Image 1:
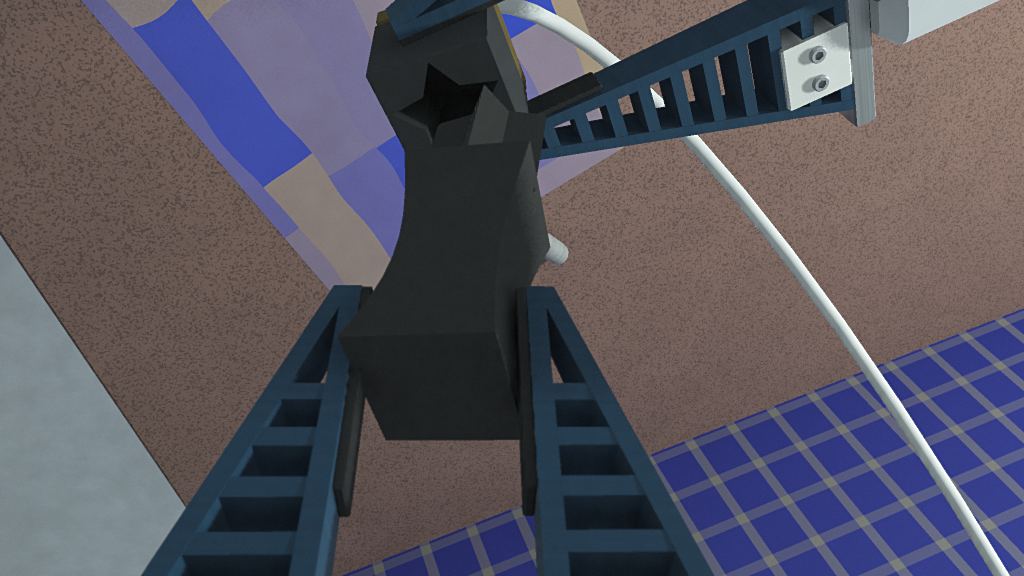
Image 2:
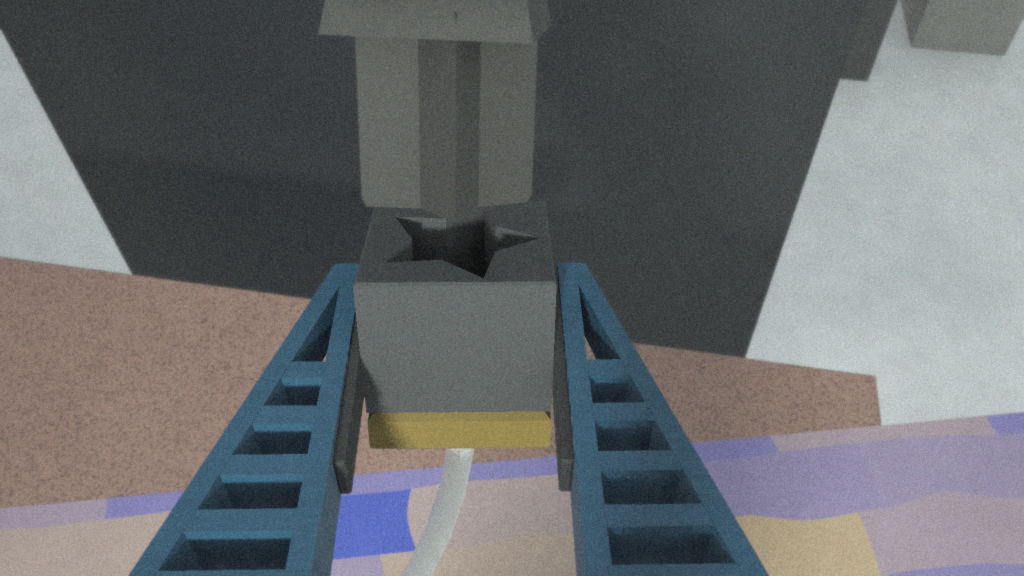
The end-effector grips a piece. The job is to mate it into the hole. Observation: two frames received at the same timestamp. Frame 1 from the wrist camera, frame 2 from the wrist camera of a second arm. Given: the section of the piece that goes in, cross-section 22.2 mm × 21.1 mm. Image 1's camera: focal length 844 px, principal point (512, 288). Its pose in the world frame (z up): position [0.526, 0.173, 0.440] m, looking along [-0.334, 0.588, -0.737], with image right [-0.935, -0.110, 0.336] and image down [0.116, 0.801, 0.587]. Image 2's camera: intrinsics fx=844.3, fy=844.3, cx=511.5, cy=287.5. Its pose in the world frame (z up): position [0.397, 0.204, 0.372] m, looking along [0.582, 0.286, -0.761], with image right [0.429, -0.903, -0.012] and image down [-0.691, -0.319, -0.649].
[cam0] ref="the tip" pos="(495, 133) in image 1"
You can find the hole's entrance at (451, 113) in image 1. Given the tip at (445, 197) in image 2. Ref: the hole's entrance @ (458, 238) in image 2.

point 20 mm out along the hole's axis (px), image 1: (449, 167)
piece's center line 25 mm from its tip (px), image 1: (477, 211)
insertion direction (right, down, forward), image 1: [-0.03, -0.69, 0.73]
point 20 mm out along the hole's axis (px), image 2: (454, 110)
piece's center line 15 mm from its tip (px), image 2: (445, 84)
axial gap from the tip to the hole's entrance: 11 mm
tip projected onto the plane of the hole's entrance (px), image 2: (447, 269)
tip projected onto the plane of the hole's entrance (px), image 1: (494, 104)

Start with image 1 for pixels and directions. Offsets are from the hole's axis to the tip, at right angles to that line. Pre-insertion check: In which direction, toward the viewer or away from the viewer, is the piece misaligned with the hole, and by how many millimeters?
Toward the viewer, 2 mm

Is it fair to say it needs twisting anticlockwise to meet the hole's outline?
Yes

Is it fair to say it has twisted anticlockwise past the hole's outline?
No

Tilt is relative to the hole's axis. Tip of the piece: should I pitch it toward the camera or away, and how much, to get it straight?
Away, 2°

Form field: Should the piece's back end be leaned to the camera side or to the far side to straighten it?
The back end should be leaned 2° to the camera side.

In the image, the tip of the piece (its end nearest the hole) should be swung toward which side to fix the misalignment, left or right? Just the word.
left
